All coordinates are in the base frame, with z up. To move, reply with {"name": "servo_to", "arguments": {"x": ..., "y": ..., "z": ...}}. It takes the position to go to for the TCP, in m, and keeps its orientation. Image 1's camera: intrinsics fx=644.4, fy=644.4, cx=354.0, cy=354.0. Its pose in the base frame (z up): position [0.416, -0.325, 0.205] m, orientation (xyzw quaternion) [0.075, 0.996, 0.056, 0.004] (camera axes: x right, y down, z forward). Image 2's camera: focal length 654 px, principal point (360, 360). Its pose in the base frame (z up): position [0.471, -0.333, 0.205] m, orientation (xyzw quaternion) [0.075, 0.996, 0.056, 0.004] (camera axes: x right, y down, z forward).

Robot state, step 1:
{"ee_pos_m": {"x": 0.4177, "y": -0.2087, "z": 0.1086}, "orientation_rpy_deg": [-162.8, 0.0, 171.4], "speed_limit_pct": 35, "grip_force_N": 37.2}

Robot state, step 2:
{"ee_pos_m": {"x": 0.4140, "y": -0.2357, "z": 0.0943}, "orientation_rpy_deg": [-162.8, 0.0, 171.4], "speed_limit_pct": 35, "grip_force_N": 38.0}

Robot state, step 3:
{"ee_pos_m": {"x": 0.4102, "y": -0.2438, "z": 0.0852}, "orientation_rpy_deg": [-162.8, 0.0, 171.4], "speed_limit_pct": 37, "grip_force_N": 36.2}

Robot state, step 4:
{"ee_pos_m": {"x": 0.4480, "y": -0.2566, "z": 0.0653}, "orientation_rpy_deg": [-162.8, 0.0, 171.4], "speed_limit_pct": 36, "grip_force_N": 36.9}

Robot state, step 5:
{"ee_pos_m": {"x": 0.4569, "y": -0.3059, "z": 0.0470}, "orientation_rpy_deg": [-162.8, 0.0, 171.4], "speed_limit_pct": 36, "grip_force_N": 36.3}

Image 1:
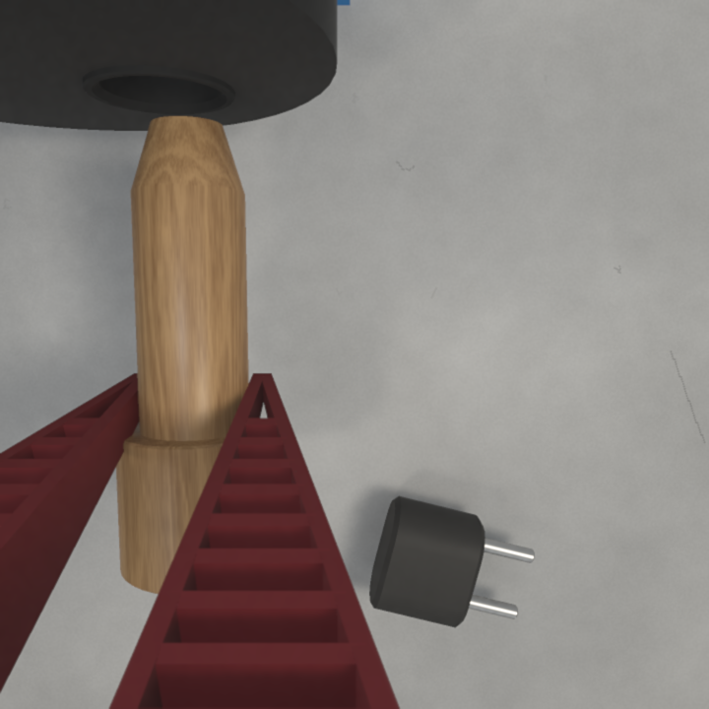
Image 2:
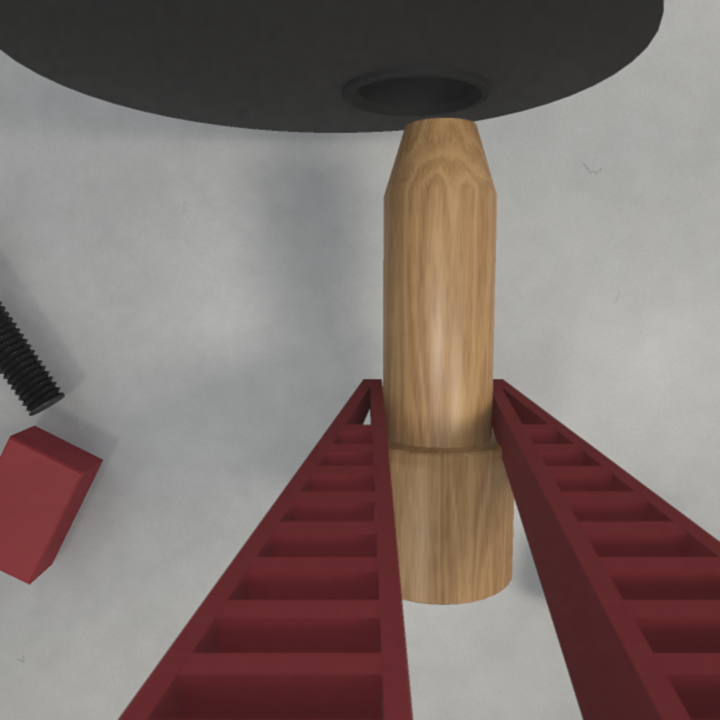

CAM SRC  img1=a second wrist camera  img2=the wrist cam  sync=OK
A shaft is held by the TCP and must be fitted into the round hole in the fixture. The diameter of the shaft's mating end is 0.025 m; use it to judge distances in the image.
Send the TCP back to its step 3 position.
{"name": "servo_to", "arguments": {"x": 0.4102, "y": -0.2438, "z": 0.0852}}

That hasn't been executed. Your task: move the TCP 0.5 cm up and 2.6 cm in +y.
{"name": "servo_to", "arguments": {"x": 0.4569, "y": -0.2799, "z": 0.0520}}

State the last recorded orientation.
[-162.8, 0.0, 171.4]
